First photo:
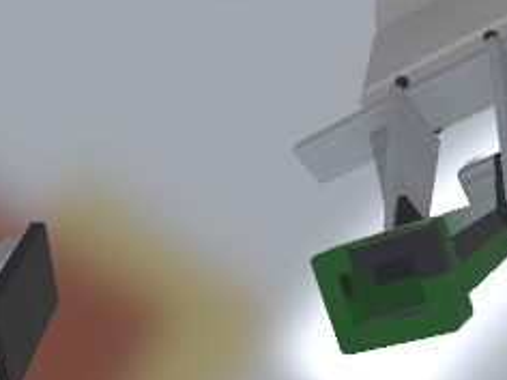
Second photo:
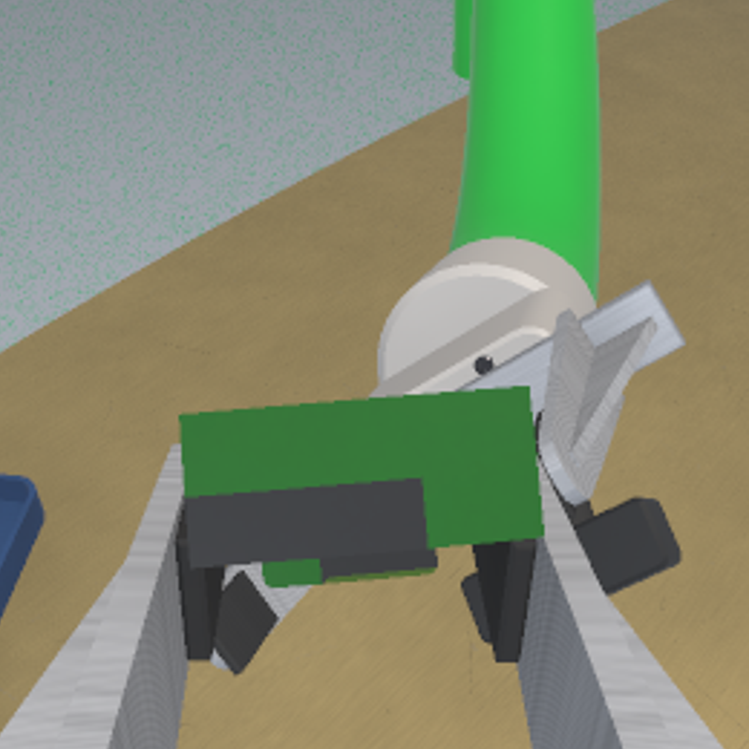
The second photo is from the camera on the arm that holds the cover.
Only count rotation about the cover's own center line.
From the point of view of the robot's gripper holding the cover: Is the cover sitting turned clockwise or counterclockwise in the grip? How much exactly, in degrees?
5° counterclockwise
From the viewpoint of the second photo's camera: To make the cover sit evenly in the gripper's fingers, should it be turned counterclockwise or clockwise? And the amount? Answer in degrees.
5° clockwise
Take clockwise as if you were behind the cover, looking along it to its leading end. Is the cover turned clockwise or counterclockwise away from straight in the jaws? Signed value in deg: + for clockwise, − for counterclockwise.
-5
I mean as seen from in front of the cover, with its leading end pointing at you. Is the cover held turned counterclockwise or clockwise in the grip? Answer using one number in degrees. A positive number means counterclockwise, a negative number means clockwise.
-5
